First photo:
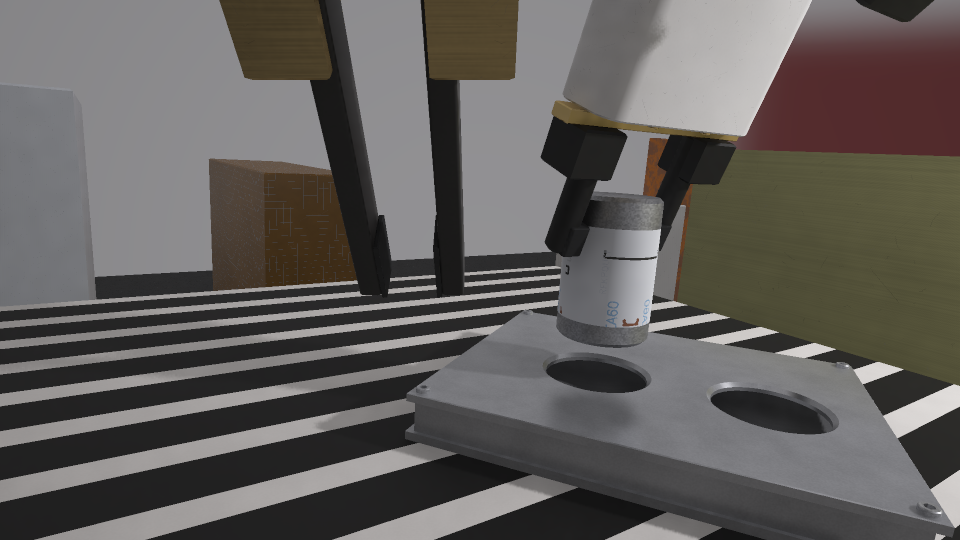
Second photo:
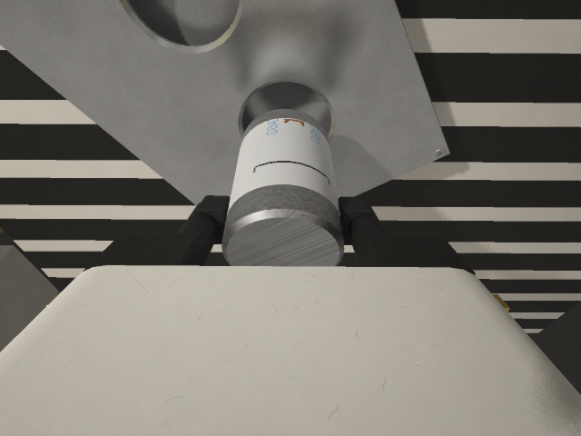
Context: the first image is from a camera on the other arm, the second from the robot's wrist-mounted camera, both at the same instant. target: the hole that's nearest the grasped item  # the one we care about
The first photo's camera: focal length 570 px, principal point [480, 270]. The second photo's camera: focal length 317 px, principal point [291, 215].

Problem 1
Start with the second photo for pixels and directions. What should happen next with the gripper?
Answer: It's lined up and straight, so slide it straight in.
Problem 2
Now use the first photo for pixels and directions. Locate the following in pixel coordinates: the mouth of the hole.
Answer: [596, 370]
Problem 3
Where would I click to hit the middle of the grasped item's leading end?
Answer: [600, 334]
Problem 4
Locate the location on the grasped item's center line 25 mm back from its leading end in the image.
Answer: [605, 286]
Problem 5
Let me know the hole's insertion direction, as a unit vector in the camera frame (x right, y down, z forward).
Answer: [-0.06, 0.98, 0.20]
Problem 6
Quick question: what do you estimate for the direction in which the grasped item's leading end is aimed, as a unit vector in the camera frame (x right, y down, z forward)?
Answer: [-0.06, 0.98, 0.20]
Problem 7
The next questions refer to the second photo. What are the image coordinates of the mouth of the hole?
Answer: [286, 127]
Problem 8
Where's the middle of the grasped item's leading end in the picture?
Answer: [285, 147]
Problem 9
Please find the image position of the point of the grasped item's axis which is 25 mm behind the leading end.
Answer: [284, 177]
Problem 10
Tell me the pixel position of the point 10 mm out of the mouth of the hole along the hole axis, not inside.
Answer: [286, 137]
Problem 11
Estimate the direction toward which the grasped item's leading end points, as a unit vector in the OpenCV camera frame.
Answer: [0.00, -0.72, 0.69]
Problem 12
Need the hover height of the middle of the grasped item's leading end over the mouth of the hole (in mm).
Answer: 19.9
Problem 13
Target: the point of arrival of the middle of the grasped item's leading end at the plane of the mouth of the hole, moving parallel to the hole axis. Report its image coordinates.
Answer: [286, 127]
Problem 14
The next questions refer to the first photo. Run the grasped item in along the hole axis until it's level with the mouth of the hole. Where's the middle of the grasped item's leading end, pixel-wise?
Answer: [596, 370]
